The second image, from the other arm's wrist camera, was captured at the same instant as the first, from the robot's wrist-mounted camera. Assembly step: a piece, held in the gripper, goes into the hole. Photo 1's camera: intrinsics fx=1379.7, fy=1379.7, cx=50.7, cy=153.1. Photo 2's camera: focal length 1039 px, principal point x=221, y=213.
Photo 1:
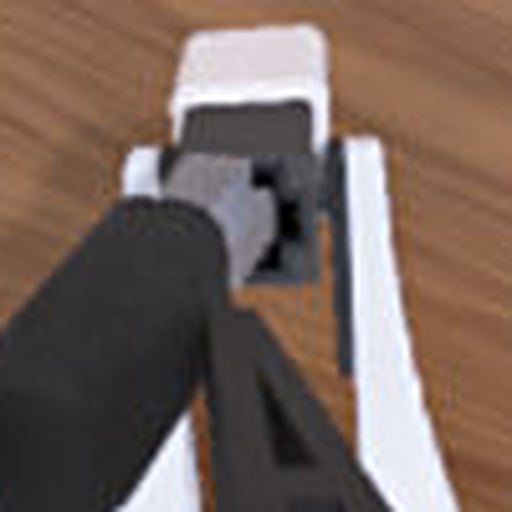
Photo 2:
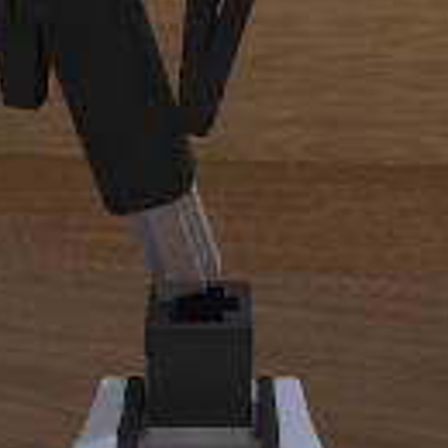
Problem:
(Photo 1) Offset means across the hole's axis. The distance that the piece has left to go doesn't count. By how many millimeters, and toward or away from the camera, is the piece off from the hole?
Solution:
3 mm toward the camera.
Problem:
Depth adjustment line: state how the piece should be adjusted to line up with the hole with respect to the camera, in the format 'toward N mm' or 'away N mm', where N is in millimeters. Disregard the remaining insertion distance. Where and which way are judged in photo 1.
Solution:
away 3 mm
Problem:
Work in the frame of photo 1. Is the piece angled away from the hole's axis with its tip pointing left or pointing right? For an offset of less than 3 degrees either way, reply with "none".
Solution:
Right
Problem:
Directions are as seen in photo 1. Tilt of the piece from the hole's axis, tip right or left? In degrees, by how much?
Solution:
16 degrees right
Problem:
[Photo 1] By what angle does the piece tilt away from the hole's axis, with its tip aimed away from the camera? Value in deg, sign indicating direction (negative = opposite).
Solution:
-4
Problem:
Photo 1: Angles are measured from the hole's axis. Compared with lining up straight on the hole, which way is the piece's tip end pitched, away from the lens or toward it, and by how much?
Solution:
Toward the lens, 4°
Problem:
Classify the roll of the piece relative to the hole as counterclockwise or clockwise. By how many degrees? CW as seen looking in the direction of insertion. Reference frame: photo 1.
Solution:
1 degree clockwise
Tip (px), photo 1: x=223, y=205
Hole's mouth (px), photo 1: x=247, y=223
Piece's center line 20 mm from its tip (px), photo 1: x=151, y=301
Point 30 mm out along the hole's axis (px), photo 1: x=235, y=378
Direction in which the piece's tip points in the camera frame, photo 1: [0.44, -0.42, 0.80]
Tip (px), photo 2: x=185, y=280
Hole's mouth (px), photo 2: x=199, y=303
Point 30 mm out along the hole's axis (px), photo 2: x=198, y=101
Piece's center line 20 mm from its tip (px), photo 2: x=141, y=156
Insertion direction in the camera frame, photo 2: [0.00, 0.93, 0.36]
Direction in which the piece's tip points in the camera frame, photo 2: [0.29, 0.89, 0.36]
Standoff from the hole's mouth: 2 mm
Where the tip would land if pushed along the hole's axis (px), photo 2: x=185, y=293
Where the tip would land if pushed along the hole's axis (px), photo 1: x=224, y=196
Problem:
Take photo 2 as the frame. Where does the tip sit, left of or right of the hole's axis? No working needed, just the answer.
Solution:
Left
